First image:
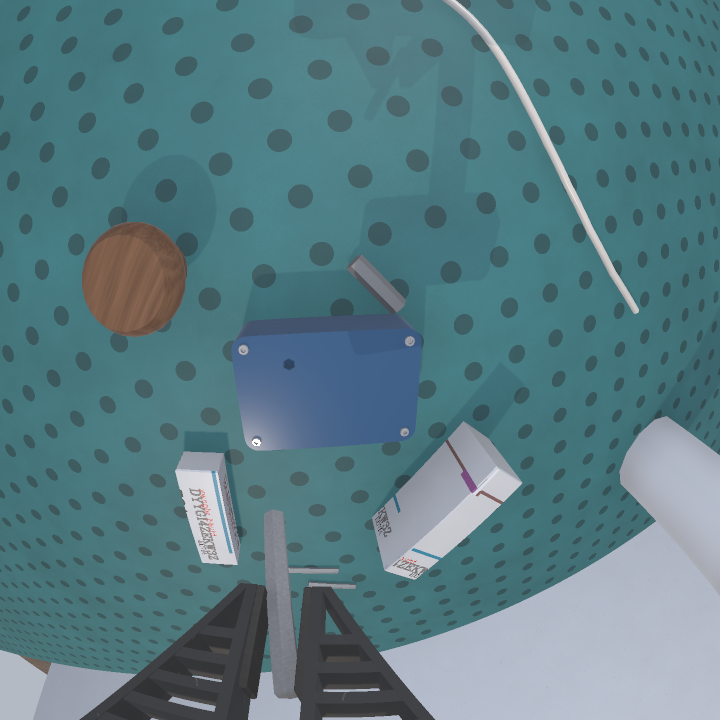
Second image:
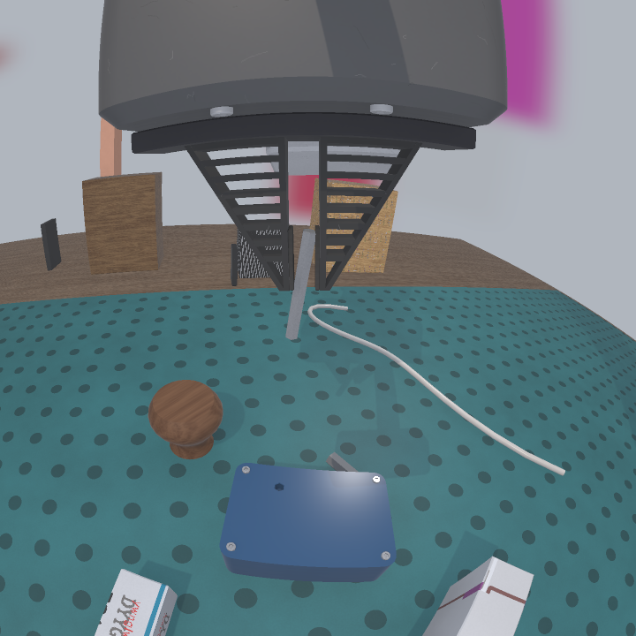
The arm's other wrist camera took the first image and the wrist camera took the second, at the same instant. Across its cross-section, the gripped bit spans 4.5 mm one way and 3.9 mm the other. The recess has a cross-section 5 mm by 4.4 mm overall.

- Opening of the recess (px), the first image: (288, 364)
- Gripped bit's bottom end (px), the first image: (274, 515)
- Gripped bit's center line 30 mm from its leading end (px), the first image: (284, 652)
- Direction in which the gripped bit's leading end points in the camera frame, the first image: [-0.18, -0.44, 0.88]
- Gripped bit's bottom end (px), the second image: (291, 336)
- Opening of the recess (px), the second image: (279, 486)
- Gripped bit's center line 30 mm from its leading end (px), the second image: (305, 254)
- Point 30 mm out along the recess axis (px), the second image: (281, 452)
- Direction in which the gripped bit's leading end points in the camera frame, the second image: [-0.17, 0.83, 0.54]
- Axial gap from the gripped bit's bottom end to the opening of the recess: 0.0893 m
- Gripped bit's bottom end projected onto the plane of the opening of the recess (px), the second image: (279, 483)
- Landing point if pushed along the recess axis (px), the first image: (288, 359)
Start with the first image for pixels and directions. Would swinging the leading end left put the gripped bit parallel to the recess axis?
No
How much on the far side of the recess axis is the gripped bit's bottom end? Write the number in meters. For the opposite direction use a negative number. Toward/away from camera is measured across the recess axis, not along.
-0.0023
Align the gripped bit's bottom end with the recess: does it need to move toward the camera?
No
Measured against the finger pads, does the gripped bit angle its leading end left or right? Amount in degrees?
Left, 10°
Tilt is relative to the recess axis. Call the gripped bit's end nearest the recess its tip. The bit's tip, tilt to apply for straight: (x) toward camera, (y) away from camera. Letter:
y
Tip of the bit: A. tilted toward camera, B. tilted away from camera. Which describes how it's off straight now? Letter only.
A
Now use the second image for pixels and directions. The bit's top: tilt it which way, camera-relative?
Away from the camera.
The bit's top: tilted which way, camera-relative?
Toward the camera.
